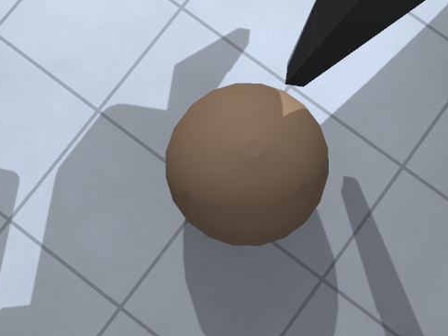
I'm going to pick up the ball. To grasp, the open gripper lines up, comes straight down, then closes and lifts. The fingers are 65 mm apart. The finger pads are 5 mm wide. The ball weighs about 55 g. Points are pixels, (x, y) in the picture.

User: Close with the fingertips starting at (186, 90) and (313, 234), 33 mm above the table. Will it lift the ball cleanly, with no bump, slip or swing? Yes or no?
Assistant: Yes
